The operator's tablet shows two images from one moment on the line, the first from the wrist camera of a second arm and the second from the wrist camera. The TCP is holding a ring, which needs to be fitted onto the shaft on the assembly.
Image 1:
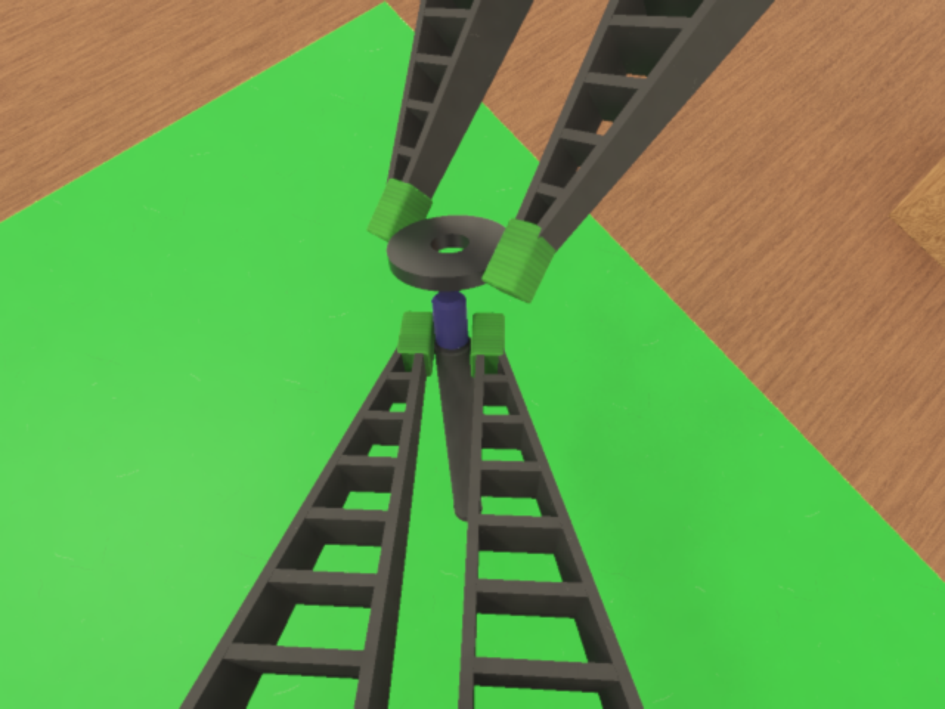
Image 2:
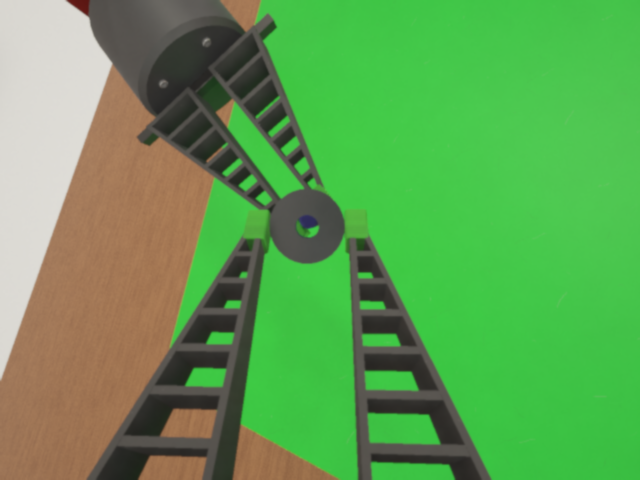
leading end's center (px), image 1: (451, 257)
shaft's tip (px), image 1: (448, 295)
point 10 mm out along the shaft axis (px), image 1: (445, 267)
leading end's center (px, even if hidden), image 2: (307, 225)
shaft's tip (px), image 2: (308, 219)
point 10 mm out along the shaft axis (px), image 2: (307, 220)
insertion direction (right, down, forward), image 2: [0.05, -0.09, 0.99]
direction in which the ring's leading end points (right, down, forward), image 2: [0.05, -0.09, 0.99]
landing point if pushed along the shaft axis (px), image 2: (309, 224)
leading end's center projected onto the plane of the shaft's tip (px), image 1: (454, 291)
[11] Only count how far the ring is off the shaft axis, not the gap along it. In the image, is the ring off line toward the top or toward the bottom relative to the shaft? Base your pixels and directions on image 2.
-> Toward the bottom
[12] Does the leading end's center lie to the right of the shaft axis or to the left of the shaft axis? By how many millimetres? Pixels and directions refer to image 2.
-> right, 0.3 mm
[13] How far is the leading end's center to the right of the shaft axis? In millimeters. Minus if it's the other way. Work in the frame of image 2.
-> +0.3
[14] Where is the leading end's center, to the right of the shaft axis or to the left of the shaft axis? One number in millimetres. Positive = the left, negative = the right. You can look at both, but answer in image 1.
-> -1.8
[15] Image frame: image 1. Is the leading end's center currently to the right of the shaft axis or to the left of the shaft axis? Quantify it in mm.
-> right, 1.8 mm
